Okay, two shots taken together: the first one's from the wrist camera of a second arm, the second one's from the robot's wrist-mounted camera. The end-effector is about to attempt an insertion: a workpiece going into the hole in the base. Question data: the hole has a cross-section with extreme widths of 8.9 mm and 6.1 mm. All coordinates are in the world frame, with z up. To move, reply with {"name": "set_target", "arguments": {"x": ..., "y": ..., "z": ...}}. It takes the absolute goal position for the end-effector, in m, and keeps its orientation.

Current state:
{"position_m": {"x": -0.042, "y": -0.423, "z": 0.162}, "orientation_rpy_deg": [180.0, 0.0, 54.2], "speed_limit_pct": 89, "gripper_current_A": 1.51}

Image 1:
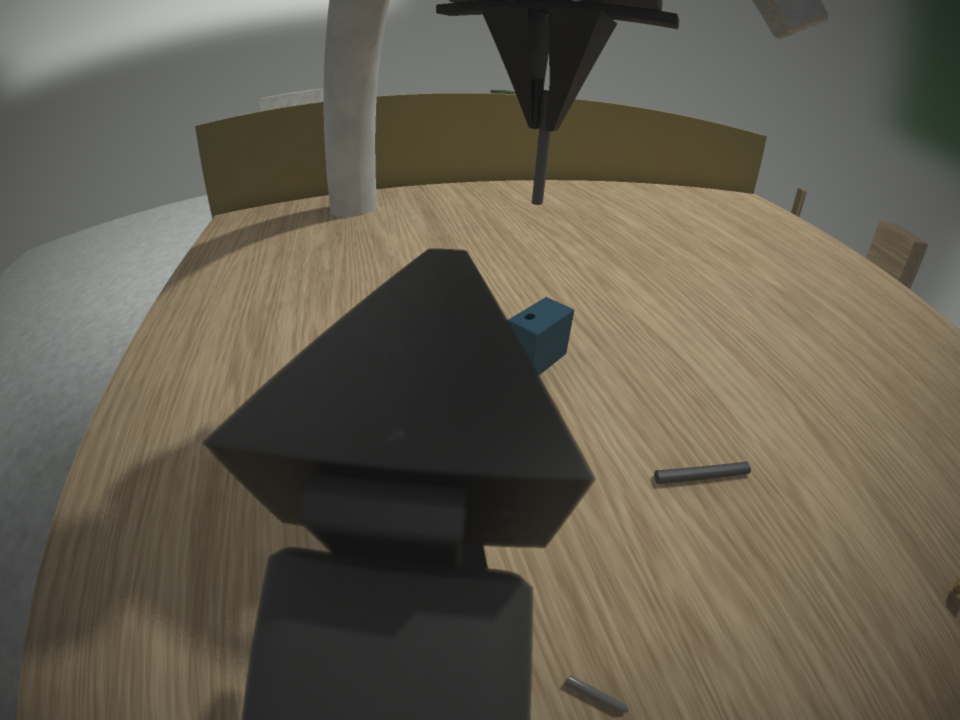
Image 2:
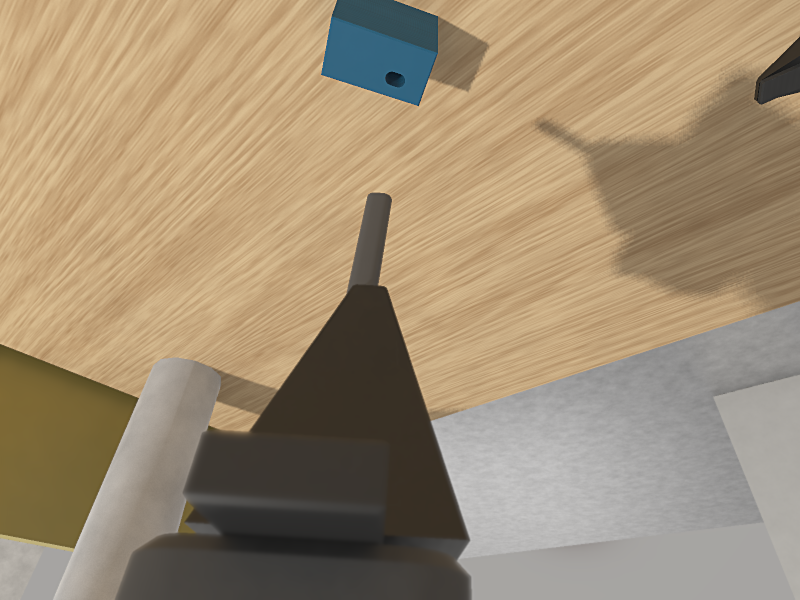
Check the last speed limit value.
89%
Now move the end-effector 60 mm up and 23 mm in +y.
{"name": "set_target", "arguments": {"x": -0.042, "y": -0.400, "z": 0.222}}
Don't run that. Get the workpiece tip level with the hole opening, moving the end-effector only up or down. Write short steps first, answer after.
Now at {"x": -0.042, "y": -0.423, "z": 0.162}
Move by {"x": 0.000, "y": 0.000, "z": -0.078}
x: -0.042 + 0.000 = -0.042
y: -0.423 + 0.000 = -0.423
z: 0.162 - 0.078 = 0.084
Answer: {"name": "set_target", "arguments": {"x": -0.042, "y": -0.423, "z": 0.084}}
